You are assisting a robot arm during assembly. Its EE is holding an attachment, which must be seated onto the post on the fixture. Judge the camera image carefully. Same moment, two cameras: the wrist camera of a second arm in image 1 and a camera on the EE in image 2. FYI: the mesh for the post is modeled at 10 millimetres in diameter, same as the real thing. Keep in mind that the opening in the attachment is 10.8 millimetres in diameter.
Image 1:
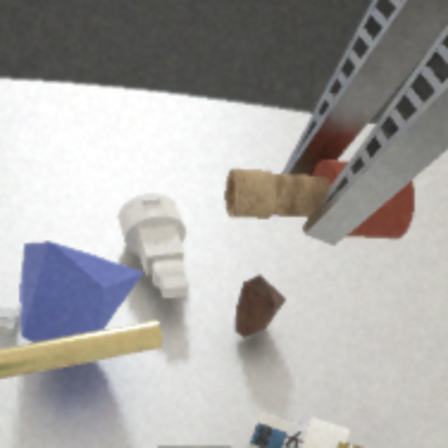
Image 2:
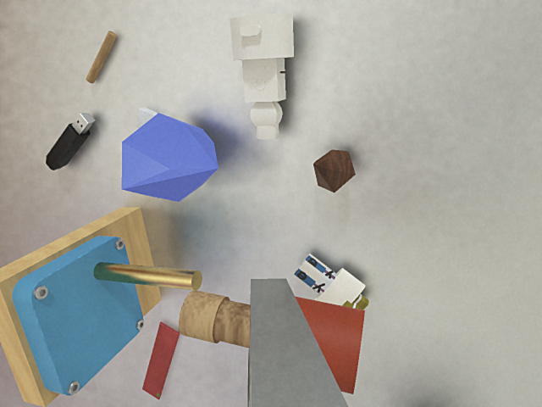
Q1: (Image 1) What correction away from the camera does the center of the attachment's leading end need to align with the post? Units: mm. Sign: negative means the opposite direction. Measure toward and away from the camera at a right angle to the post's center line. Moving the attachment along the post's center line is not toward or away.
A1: +20.1
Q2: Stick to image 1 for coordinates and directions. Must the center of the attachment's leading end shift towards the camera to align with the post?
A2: No
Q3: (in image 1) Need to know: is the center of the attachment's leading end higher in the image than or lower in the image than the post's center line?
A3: Higher
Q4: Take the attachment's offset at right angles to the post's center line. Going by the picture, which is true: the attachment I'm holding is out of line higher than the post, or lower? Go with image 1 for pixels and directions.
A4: higher
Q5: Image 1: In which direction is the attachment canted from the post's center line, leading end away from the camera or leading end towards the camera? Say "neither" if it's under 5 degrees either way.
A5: neither
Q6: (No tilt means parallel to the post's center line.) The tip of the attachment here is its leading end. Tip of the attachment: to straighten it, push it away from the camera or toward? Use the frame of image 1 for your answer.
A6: Toward
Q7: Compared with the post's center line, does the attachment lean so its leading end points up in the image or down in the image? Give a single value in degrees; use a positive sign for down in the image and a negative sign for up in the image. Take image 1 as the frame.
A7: -10
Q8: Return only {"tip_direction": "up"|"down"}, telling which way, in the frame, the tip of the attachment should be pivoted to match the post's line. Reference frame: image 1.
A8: {"tip_direction": "down"}
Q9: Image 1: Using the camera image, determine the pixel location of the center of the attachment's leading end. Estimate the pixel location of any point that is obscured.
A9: (230,192)
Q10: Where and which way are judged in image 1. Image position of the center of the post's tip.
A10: (157,334)
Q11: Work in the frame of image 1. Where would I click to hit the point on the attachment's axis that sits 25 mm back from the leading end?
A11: (302,196)
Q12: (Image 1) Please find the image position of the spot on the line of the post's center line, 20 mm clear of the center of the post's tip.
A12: (212,324)
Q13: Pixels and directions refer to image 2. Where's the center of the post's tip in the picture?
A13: (196,280)
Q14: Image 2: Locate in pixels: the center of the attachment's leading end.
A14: (189,312)
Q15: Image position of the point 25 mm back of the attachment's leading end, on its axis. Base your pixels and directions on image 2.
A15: (254,327)
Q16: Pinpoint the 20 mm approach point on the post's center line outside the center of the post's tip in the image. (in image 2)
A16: (232,284)
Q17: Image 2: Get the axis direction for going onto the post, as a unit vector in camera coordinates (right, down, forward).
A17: [-0.93, -0.01, 0.37]
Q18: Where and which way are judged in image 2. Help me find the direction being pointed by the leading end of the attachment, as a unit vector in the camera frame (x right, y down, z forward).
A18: [-0.96, -0.14, 0.25]
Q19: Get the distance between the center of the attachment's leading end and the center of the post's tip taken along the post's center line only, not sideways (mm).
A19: 27.1
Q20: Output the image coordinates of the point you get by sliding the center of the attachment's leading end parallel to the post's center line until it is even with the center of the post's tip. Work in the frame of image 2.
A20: (130,304)
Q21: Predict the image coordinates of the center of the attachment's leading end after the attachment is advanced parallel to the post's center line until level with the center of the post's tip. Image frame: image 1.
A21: (151,203)
